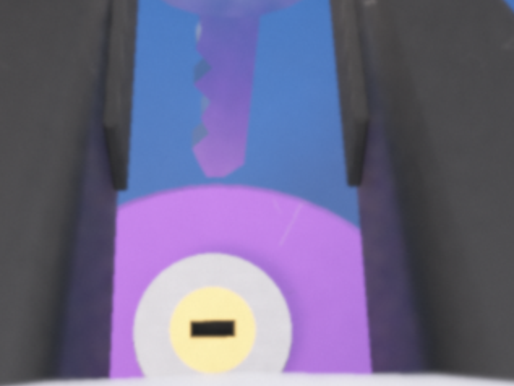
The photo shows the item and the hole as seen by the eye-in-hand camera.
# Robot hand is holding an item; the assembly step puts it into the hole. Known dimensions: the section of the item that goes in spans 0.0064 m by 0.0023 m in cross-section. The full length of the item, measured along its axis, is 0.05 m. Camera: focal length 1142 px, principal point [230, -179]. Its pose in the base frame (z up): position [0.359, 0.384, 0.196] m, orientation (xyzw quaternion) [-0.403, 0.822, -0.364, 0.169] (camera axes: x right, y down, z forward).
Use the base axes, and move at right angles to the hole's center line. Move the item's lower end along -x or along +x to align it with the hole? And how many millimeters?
0 mm
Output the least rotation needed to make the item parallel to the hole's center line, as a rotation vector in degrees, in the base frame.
[-2, 1, 0]
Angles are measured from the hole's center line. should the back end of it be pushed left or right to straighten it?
left
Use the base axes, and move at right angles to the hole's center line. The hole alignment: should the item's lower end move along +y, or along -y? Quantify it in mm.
0 mm
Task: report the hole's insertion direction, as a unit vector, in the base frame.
[0.00, 0.00, -1.00]
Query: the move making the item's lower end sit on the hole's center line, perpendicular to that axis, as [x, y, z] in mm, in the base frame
[0.1, 0.0, 0.0]
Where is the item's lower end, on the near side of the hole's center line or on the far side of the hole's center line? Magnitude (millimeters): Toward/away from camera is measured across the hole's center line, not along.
0 mm
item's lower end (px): [215, 168]
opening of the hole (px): [212, 328]
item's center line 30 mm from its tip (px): [227, 10]
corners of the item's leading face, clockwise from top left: [206, 159], [223, 159], [223, 177], [206, 176]
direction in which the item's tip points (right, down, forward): [-0.05, 0.73, 0.68]
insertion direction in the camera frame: [-0.01, 0.73, 0.68]
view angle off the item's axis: 30.5 degrees
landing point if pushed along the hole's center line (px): [213, 329]
